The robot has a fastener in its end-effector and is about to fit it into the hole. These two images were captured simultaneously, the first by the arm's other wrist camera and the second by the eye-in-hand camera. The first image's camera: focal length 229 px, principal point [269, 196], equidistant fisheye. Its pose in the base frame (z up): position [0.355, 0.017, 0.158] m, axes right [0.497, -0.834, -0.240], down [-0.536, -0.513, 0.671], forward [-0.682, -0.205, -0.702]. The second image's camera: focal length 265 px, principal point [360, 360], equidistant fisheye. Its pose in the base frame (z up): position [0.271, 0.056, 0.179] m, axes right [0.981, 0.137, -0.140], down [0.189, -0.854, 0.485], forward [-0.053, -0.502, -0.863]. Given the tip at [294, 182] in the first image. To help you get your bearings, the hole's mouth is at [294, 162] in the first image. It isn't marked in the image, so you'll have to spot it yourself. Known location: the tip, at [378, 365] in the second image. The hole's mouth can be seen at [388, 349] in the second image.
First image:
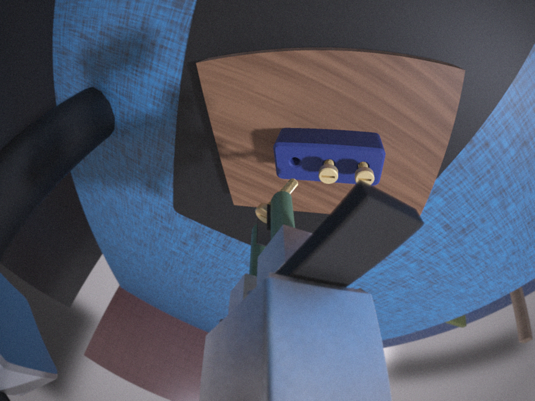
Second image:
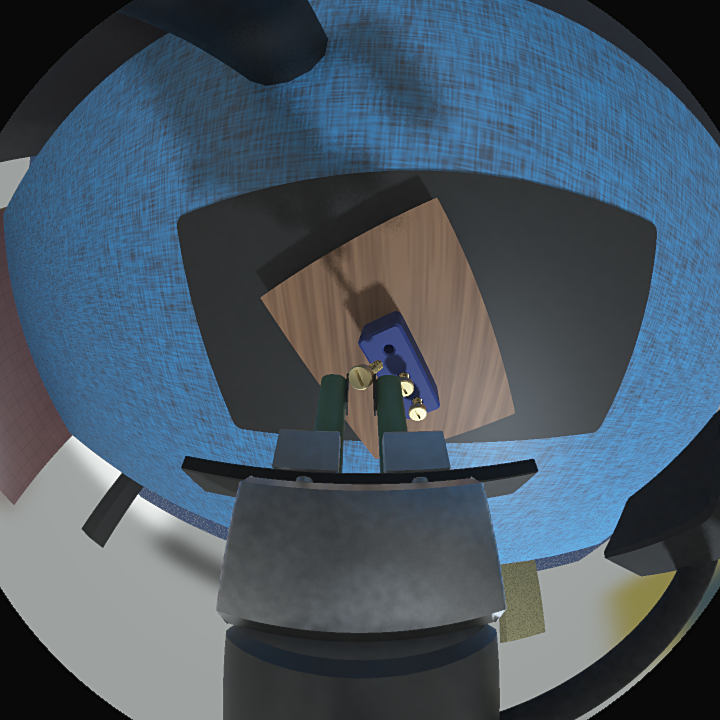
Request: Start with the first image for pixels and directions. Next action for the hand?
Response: Tilt the fastener's back end 21° right and 8° to the near side, pivoting on its tip. Move the fastener 3 mm left and 6 mm to the near side. Then push it straight in.

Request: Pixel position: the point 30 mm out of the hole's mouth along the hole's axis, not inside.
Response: [286, 194]

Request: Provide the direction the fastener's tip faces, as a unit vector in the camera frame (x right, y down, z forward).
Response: [0.58, -0.61, 0.54]

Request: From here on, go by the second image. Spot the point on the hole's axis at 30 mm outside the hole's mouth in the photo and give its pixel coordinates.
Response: [385, 377]

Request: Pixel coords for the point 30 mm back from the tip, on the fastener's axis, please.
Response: [360, 377]

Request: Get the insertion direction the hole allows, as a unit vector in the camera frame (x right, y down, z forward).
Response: [0.14, -0.48, 0.86]

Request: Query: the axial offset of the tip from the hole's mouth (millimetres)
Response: 12 mm

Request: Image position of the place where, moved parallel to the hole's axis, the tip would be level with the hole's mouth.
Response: [379, 355]

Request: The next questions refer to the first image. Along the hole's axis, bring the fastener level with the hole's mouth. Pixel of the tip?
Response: [297, 170]

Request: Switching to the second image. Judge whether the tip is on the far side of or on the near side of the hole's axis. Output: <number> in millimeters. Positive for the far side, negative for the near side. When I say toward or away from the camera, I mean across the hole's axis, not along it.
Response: 4
